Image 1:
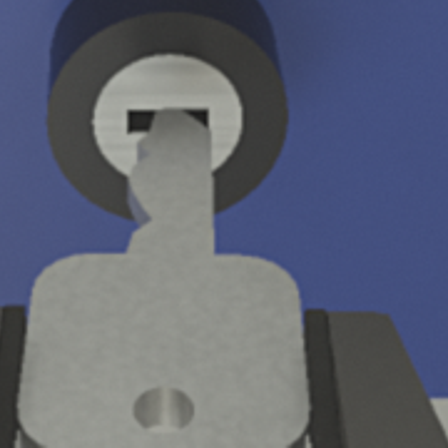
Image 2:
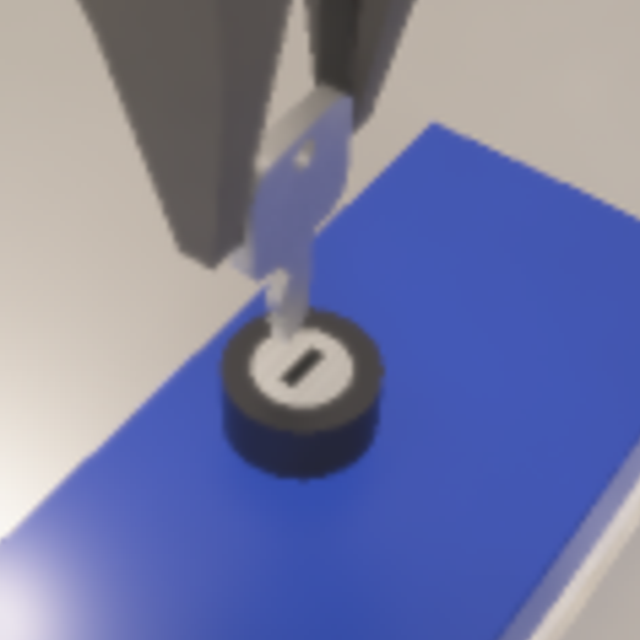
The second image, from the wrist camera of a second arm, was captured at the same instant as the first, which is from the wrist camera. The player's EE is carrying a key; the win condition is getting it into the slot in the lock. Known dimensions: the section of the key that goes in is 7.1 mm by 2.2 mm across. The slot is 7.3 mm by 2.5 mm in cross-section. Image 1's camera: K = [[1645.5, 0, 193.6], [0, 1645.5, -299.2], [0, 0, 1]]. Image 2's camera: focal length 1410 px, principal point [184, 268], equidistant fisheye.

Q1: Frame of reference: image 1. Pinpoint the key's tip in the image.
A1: [168, 120]
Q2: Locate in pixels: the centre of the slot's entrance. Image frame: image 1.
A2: [168, 120]
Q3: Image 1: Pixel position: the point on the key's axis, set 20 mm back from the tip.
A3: [165, 280]
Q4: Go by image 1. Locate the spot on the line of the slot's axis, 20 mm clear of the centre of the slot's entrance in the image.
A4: [178, 263]
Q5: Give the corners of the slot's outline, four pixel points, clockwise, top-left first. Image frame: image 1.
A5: [126, 109], [209, 107], [208, 132], [126, 133]
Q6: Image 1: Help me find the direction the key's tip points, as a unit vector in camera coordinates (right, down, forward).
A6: [0.00, -0.35, 0.94]
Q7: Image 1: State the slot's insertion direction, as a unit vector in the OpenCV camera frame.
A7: [-0.05, -0.30, 0.95]
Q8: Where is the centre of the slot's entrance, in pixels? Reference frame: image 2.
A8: [302, 367]
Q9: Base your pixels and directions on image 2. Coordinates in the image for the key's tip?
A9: [284, 335]
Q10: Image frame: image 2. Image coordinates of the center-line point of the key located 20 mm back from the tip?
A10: [289, 233]
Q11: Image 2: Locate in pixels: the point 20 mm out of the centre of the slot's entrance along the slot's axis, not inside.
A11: [306, 261]
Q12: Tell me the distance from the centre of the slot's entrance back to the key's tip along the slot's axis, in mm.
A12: 5
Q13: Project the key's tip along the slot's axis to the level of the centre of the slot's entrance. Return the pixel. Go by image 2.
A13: [284, 358]
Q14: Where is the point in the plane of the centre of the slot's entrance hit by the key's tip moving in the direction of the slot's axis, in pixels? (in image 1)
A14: [166, 92]
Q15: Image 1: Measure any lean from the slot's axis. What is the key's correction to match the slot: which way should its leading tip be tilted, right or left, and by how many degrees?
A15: Left, 3 degrees
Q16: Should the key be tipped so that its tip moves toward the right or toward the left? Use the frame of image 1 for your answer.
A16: Its tip should move toward the left.
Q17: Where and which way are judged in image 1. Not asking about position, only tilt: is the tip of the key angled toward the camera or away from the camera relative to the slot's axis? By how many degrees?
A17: 3° toward
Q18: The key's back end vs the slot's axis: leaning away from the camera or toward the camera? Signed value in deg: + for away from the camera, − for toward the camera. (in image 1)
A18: 3
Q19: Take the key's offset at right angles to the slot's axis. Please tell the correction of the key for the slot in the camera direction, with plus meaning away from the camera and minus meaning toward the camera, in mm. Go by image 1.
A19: +3 mm
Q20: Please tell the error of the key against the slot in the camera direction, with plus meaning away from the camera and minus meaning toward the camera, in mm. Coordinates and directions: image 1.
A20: -3 mm
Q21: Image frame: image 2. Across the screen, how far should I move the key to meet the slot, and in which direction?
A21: 2 mm to the right
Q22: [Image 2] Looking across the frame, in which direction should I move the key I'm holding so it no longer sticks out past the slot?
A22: To the right.
